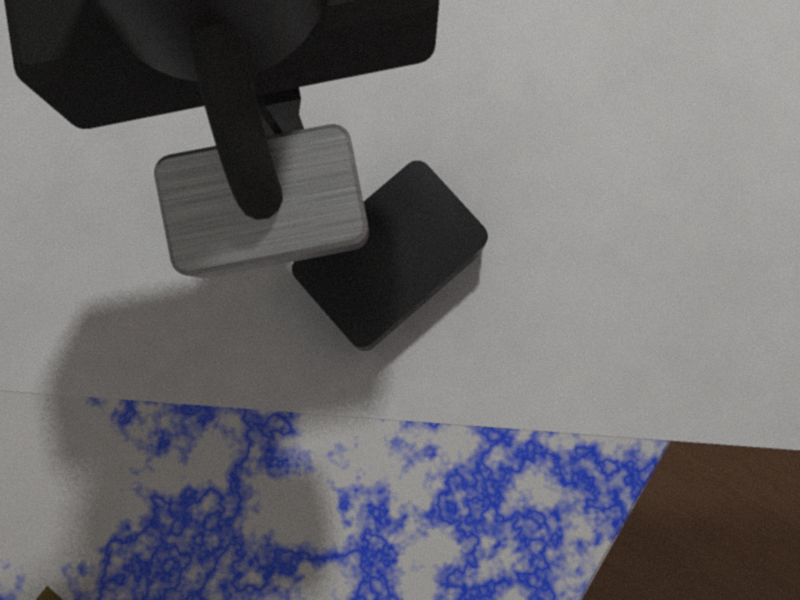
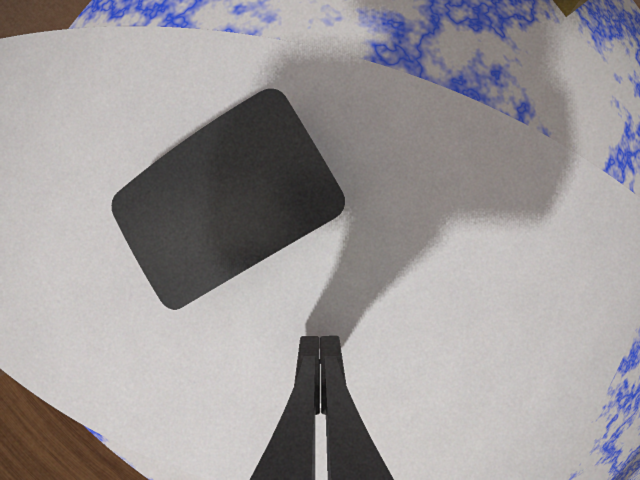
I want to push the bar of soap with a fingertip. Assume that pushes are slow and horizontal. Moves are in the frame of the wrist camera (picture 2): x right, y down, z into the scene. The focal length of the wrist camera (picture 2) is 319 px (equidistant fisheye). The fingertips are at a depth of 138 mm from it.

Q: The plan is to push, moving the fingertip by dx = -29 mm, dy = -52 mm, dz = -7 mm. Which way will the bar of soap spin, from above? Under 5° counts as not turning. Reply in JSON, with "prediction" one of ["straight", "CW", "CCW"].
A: {"prediction": "straight"}
